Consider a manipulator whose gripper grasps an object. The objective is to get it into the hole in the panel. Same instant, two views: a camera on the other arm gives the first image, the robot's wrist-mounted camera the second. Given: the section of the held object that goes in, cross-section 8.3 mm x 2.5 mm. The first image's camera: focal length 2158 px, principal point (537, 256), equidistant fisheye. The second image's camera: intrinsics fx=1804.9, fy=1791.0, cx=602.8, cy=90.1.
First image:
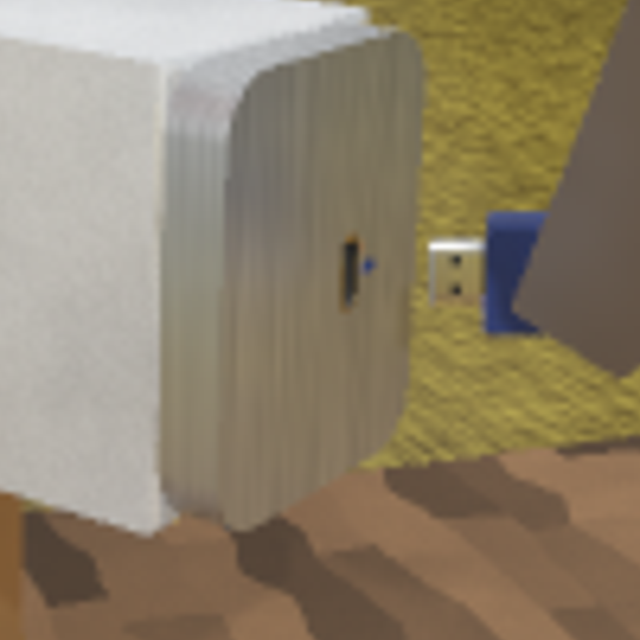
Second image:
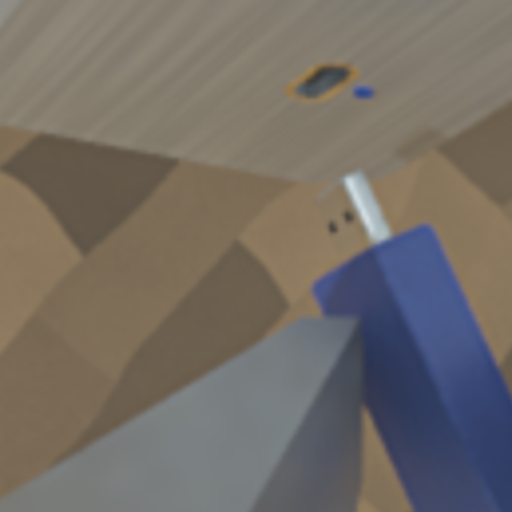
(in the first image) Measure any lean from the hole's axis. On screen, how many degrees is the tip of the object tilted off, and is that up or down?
11°, down
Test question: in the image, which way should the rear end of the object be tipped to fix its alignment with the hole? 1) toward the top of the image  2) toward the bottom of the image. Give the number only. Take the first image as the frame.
2
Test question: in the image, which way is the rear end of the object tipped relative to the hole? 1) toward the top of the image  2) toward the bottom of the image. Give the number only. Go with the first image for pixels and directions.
1
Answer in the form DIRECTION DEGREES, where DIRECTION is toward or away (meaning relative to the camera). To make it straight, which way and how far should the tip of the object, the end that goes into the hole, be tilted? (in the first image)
away 28
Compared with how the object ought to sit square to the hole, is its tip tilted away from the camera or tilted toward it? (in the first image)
Toward it
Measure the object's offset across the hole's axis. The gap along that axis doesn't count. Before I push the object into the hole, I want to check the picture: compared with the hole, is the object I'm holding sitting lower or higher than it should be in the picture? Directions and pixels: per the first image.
higher
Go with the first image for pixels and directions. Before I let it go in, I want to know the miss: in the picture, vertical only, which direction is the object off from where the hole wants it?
Up
